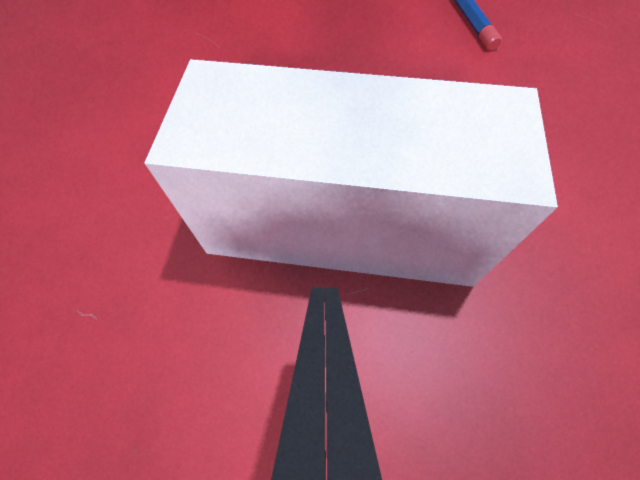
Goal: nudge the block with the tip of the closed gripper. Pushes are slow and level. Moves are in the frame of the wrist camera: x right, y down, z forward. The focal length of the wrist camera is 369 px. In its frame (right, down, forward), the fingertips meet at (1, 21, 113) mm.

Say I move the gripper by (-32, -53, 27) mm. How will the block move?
It slides, and turns clockwise by about 20° (seen from above).

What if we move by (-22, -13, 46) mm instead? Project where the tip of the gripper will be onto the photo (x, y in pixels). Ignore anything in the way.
(272, 258)

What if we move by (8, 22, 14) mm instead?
(348, 364)

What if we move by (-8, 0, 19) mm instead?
(301, 298)

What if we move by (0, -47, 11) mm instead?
(324, 163)
